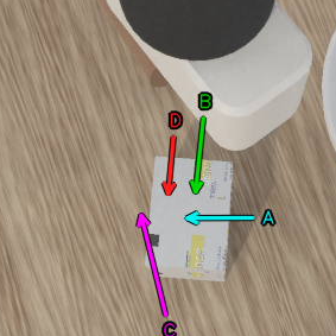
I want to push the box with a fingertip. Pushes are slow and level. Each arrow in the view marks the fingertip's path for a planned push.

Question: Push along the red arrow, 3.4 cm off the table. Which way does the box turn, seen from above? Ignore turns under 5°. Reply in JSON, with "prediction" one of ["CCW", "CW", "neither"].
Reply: {"prediction": "CCW"}
